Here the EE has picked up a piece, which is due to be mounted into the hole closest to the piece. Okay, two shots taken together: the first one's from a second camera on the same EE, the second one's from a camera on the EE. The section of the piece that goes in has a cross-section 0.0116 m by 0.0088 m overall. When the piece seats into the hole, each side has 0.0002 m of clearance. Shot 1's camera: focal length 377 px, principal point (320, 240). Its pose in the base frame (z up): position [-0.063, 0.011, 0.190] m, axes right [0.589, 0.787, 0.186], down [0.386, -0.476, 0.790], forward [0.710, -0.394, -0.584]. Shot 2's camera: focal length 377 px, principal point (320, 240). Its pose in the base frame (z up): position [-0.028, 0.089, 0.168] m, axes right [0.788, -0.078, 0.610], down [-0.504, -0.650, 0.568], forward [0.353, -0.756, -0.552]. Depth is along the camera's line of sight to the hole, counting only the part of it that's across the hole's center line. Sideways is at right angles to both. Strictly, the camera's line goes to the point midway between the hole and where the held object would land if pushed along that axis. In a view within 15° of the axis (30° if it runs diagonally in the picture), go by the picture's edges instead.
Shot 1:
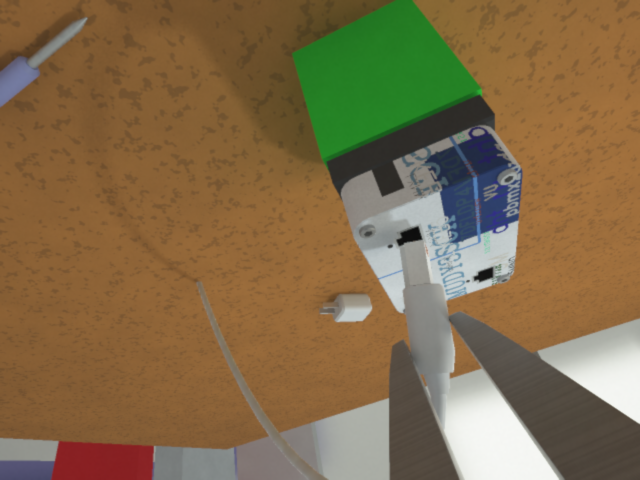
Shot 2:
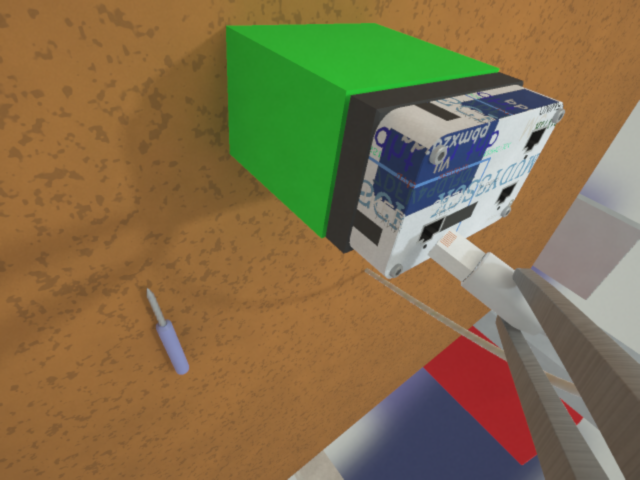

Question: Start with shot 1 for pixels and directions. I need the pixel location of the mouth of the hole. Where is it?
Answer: (412, 237)

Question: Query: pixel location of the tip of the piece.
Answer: (416, 245)

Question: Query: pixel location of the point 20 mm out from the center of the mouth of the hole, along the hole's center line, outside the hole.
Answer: (431, 284)

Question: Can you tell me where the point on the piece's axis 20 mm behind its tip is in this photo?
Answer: (425, 302)

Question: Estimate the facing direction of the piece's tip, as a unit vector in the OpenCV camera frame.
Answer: [-0.07, -0.94, 0.33]

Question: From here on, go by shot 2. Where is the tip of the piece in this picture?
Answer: (438, 240)

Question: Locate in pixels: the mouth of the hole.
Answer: (431, 229)

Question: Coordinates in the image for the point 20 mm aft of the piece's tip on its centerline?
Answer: (486, 277)

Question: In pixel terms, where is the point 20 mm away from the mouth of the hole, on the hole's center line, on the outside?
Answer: (477, 261)

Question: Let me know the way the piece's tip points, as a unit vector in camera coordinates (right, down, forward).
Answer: [-0.73, -0.63, 0.26]

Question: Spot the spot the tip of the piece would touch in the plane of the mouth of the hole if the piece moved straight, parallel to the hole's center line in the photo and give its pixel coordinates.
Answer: (426, 231)

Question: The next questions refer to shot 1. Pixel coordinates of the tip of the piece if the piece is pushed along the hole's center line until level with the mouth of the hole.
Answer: (410, 232)

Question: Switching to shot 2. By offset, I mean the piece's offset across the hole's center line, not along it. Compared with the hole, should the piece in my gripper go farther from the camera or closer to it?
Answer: It should go farther from the camera.

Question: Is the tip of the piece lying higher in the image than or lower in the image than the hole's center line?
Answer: Lower

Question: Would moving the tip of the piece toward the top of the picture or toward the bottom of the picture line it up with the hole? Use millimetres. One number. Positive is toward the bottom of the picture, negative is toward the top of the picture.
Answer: -1.9

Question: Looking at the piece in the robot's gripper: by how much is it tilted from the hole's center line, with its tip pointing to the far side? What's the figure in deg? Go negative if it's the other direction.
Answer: -18

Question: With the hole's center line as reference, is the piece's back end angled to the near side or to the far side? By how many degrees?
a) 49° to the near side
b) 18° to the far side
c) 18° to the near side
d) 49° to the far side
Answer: b

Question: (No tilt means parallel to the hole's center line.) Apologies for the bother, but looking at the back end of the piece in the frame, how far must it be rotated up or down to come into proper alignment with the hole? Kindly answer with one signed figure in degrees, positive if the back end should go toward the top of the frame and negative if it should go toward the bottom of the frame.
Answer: +2°

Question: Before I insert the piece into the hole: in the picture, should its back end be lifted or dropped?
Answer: Lifted

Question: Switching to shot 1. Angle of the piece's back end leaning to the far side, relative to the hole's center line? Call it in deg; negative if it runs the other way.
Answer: +13

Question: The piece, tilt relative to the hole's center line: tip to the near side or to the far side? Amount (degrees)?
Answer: 13° to the near side

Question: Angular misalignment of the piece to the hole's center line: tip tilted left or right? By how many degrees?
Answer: 13° right

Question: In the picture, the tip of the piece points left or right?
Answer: right
